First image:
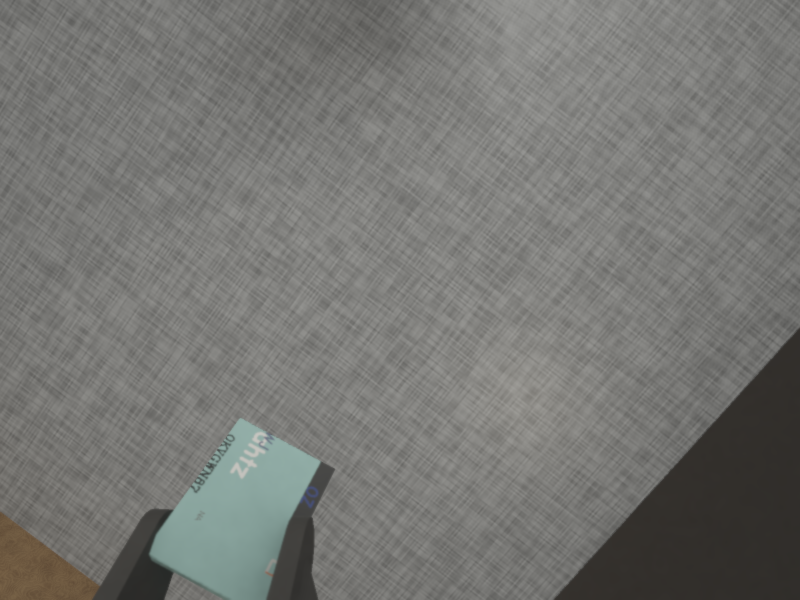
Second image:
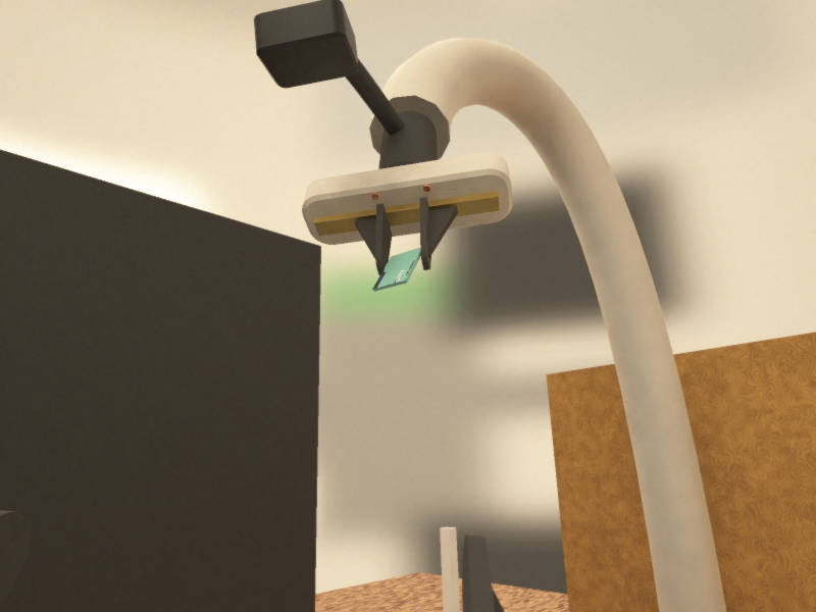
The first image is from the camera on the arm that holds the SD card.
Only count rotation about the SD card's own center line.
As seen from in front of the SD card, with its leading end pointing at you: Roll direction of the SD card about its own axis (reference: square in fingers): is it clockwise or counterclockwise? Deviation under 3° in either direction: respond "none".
Counterclockwise
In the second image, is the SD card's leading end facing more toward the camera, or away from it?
Toward
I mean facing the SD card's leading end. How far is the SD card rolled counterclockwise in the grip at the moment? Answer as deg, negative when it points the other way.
20.4
